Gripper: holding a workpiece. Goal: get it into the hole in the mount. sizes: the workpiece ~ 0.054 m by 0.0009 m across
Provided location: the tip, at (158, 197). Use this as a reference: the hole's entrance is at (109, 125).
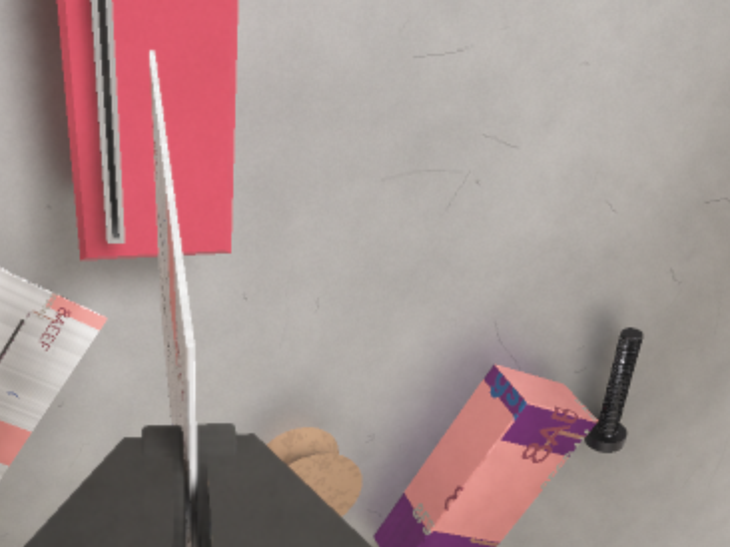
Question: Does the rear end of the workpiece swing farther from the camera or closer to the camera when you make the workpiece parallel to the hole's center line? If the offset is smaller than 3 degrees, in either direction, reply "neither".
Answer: neither
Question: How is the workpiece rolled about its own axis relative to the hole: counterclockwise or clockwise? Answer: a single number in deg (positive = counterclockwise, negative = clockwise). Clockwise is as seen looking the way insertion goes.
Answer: 1
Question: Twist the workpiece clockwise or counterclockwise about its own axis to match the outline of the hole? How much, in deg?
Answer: clockwise, 1 degree
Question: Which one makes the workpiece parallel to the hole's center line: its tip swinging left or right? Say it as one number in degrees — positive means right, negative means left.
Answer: -1
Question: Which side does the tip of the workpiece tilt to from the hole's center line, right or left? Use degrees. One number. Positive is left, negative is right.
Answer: -1
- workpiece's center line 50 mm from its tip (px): (175, 352)
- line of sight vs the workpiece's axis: 27 degrees
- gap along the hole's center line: 40 mm
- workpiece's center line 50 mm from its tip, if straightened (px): (180, 340)
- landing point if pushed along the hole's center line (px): (145, 119)
